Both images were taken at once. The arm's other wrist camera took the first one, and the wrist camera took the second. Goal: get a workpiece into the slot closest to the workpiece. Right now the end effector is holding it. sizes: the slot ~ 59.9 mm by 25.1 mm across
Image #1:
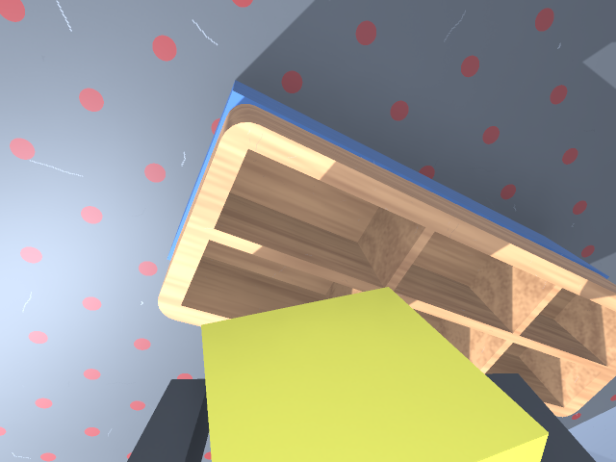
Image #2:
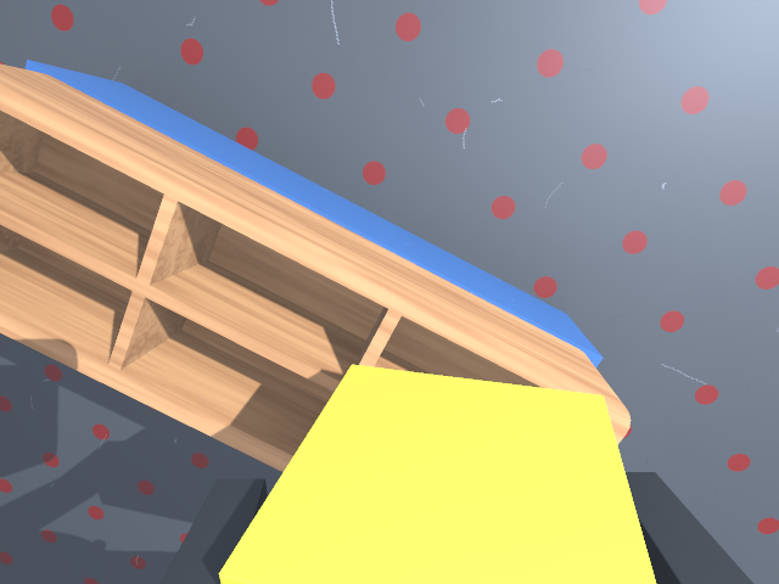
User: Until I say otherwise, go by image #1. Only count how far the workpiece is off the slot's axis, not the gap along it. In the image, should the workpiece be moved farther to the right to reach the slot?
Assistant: No
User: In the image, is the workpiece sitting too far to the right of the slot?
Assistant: Yes
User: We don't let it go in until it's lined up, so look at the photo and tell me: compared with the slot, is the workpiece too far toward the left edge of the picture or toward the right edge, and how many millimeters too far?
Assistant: Toward the right edge, 3.7 mm
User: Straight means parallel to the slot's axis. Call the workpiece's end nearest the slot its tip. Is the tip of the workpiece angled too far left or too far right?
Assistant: Too far left
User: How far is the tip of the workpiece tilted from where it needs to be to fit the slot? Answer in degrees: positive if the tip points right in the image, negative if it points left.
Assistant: -10°
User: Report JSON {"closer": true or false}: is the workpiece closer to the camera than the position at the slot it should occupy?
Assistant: {"closer": false}
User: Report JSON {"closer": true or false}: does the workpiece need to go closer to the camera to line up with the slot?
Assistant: {"closer": true}
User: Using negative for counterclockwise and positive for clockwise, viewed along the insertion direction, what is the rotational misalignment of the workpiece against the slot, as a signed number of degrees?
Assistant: -27°
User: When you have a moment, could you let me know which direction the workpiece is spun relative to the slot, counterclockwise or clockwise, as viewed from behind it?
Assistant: Counterclockwise
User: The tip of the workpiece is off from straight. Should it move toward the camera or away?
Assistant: toward
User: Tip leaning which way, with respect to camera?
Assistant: Away from the camera.
